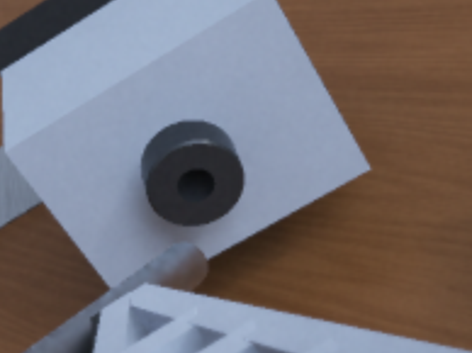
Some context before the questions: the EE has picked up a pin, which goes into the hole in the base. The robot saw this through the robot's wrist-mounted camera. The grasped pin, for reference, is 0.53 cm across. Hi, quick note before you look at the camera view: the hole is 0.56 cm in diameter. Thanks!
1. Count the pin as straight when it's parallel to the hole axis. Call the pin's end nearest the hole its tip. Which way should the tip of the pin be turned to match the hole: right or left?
Left
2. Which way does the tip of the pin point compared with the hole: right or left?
Right
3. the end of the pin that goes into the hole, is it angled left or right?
right
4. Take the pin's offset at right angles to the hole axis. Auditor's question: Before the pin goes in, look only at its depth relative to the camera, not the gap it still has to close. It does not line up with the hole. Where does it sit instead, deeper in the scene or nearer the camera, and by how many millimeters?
Nearer the camera, 12.2 mm
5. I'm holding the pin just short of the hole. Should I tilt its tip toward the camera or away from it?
Toward the camera.
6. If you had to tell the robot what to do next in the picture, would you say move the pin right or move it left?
I'd say move it right.
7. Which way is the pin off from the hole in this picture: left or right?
left
